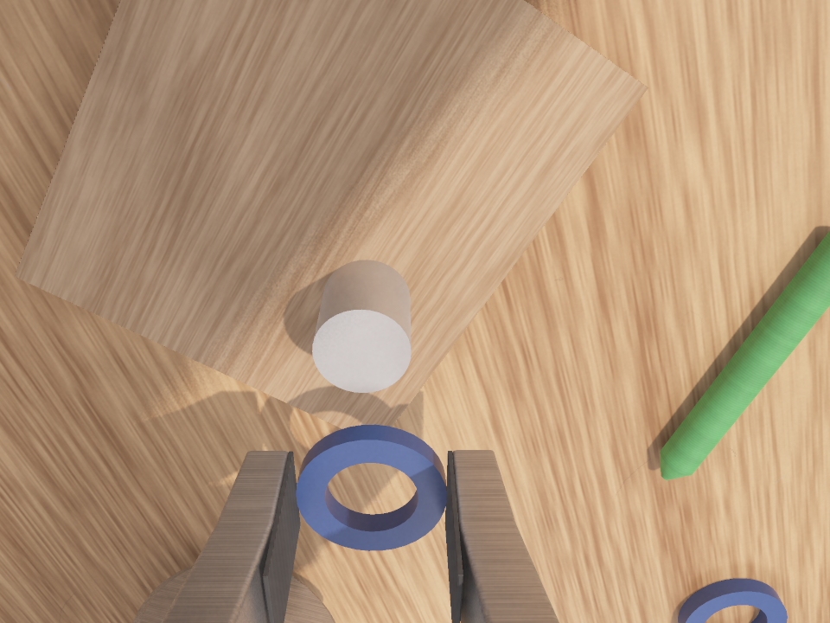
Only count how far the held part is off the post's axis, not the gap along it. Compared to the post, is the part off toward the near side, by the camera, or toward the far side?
Toward the far side, 35.2 mm.
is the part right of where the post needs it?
yes
